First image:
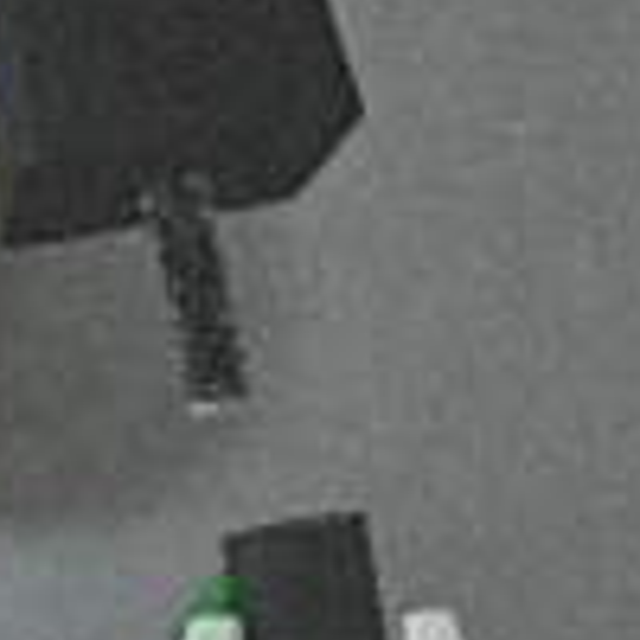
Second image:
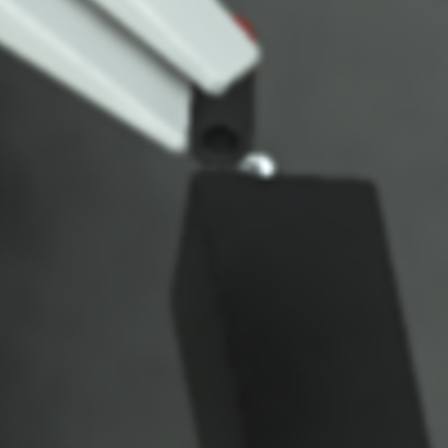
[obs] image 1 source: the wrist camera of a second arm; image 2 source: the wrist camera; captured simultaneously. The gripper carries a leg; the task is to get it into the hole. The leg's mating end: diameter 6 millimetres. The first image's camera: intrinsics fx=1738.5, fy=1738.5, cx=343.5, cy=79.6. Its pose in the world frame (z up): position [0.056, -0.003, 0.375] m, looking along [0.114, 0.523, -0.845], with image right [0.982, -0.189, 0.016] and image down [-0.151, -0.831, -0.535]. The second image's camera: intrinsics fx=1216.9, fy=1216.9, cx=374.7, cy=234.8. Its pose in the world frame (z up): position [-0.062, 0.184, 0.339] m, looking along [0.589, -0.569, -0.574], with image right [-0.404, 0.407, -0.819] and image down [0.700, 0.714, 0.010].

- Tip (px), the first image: x=223, y=409
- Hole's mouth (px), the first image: x=293, y=524
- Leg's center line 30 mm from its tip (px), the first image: x=149, y=71
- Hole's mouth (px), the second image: x=220, y=142
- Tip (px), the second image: x=255, y=169
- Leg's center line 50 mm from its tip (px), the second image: x=301, y=392
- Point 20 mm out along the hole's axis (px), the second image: x=216, y=218
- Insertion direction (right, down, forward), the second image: [-0.07, -0.66, 0.74]
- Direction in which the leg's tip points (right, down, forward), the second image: [-0.20, -0.65, 0.73]
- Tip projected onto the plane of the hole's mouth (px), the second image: x=255, y=134
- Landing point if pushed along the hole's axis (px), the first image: x=242, y=529

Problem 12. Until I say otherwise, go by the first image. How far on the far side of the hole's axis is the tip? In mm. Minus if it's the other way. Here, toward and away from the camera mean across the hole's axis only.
5.0

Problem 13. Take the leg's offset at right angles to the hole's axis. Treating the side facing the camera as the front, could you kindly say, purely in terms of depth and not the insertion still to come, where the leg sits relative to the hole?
Behind it

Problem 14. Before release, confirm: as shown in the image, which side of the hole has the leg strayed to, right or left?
Left

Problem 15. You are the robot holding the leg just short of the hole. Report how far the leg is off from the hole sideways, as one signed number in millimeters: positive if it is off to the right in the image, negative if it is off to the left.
-4.1 mm

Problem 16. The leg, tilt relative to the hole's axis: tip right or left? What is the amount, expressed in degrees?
Right, 4°

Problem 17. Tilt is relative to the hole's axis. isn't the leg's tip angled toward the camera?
yes

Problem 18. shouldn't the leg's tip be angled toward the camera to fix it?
no

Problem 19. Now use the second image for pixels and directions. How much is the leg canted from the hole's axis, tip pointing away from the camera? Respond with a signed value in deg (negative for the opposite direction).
1

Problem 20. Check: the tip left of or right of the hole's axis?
Right

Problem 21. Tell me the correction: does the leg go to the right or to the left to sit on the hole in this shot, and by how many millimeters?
To the left, 6.1 millimeters
